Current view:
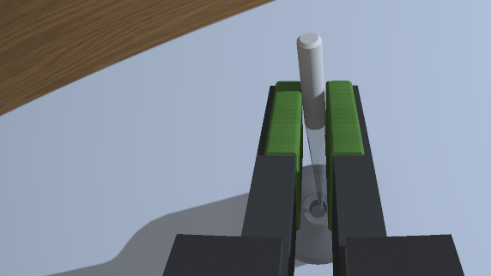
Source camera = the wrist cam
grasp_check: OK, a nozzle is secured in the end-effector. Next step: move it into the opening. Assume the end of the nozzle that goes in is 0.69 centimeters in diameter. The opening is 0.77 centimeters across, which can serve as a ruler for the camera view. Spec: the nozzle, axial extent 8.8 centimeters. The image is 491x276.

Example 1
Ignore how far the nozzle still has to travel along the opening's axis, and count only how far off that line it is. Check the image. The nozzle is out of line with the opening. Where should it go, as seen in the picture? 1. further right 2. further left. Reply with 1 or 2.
2
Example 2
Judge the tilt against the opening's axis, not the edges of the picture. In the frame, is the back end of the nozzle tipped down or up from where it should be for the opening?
up
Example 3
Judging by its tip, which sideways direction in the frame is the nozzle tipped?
Right
